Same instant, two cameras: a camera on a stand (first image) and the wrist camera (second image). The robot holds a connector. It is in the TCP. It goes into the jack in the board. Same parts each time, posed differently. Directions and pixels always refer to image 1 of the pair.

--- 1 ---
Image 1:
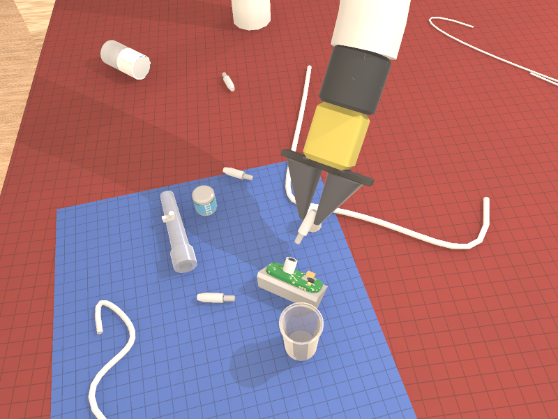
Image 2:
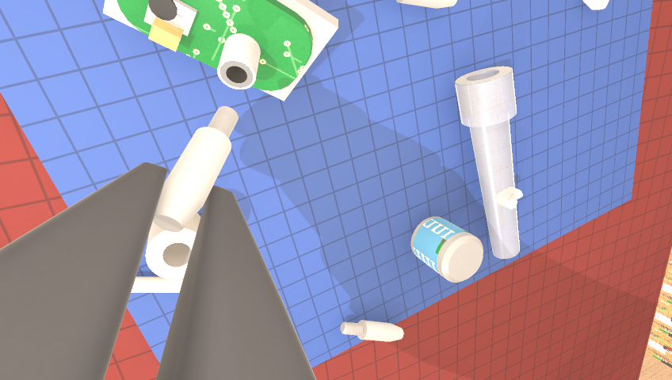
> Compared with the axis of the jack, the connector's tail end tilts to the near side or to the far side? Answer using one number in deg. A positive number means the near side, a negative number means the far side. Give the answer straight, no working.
2
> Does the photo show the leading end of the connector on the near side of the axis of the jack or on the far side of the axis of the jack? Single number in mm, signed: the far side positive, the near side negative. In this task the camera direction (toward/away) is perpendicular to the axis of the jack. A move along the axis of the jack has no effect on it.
-2.1
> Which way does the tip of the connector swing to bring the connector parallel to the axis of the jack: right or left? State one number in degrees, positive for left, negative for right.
-10

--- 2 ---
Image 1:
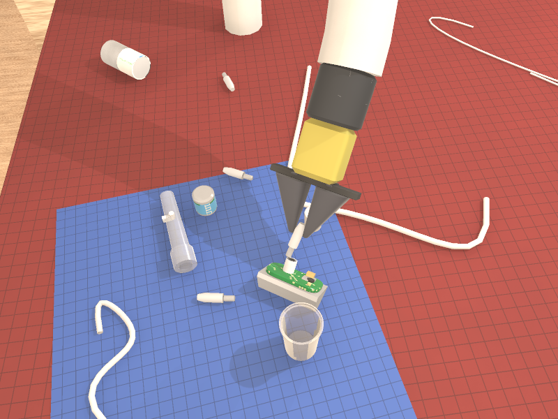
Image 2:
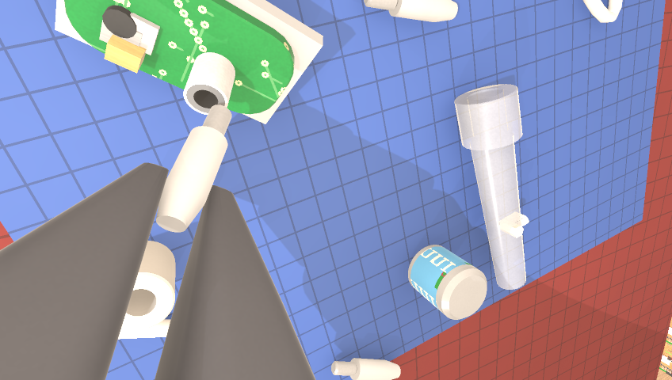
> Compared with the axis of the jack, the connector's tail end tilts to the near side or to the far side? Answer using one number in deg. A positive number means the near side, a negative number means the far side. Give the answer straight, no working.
2
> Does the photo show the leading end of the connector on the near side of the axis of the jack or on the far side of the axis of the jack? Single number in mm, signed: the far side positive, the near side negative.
1.3
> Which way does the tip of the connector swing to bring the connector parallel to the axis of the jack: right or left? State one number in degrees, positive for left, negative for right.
-6
